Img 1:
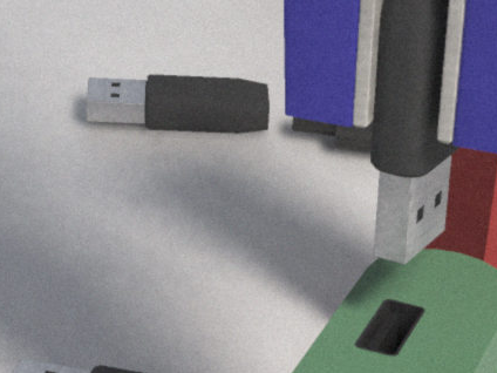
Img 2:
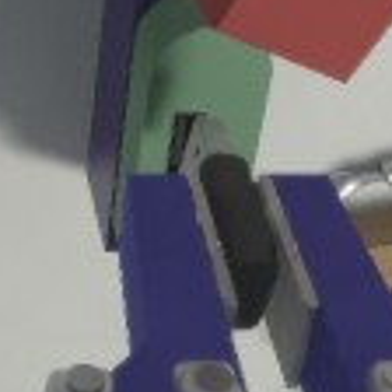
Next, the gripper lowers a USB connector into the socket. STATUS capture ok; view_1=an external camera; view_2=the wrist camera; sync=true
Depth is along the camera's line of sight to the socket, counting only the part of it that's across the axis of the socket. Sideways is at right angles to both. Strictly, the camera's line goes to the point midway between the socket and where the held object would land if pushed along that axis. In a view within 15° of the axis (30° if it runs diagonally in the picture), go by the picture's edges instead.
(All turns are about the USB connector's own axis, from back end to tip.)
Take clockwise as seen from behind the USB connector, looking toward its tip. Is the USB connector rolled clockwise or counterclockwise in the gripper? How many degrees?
8.3° clockwise
